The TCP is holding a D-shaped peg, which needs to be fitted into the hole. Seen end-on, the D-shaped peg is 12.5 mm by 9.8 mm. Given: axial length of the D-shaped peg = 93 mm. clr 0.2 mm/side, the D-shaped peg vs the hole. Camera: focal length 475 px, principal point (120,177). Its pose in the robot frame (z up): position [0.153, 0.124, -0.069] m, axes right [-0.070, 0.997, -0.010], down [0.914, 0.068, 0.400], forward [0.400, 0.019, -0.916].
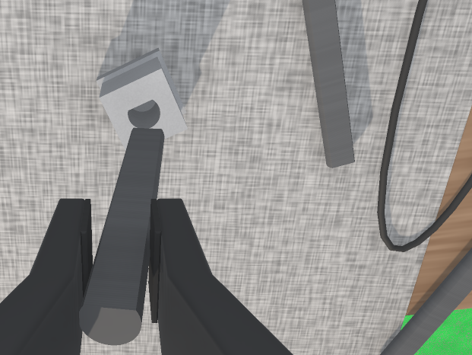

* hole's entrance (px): (144,113)
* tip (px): (147,137)
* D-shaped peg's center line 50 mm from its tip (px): (132,208)
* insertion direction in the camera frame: [0.01, -0.40, 0.92]
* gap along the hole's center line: 18.6 mm
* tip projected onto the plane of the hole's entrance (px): (145,122)
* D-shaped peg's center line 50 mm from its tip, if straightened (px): (154,197)
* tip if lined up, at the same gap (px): (145,127)
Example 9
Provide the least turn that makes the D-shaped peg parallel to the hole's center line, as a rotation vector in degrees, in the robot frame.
[-7, -5, 0]
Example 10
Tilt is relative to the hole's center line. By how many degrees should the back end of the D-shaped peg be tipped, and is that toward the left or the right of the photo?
7°, toward the right.
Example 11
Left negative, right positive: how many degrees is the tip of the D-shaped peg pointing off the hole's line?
7°
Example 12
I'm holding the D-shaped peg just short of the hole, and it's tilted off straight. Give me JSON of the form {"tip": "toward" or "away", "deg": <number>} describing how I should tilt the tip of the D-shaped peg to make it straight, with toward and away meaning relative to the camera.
{"tip": "away", "deg": 3}
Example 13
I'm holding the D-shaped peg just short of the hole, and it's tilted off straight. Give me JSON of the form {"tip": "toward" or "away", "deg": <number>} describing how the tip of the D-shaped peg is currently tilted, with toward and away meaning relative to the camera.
{"tip": "toward", "deg": 3}
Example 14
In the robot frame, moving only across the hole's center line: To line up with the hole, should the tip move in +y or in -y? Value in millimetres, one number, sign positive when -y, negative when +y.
0.9
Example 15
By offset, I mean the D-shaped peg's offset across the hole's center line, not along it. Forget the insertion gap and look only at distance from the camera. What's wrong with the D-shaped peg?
Too far from the camera.
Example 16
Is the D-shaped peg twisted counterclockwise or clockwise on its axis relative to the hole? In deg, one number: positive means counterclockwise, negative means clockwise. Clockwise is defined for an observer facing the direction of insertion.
-25
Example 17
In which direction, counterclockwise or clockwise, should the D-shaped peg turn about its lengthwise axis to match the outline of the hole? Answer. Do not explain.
counterclockwise
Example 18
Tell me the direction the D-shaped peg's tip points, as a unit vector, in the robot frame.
[-0.08, 0.11, -0.99]
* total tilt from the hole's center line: 8 degrees
